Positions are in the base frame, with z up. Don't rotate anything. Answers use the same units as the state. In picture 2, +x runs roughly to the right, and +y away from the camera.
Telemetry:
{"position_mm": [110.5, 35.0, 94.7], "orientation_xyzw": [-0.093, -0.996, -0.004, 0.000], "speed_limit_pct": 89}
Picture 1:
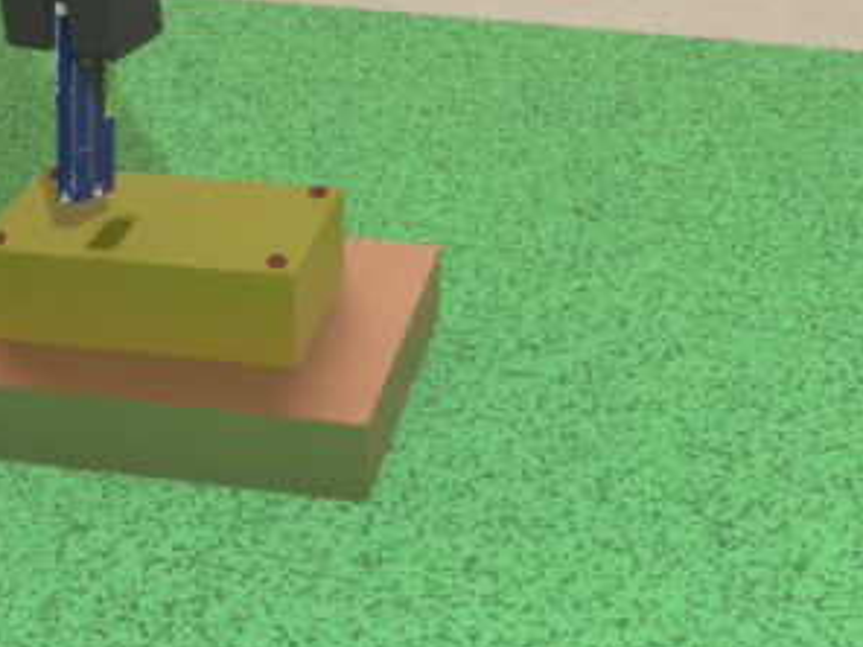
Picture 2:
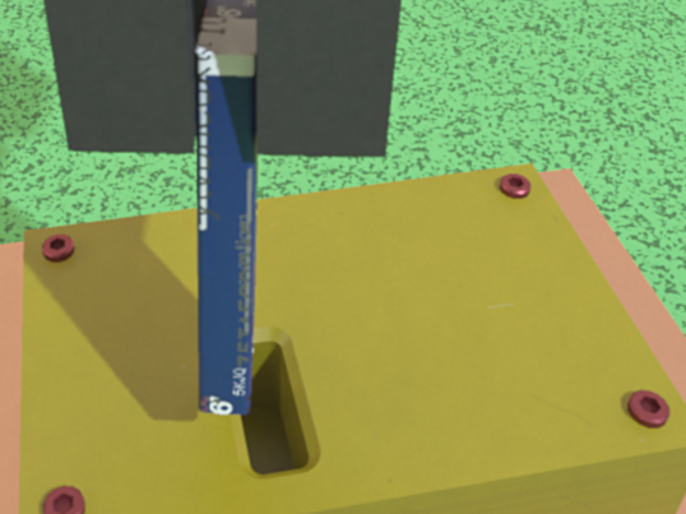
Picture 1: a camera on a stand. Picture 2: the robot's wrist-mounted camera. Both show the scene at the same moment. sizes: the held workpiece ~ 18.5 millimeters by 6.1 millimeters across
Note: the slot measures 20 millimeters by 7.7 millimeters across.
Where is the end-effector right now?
[110.5, 35.0, 94.7]

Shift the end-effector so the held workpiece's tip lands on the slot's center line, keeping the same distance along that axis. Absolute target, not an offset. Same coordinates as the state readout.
[115.5, 35.3, 94.7]
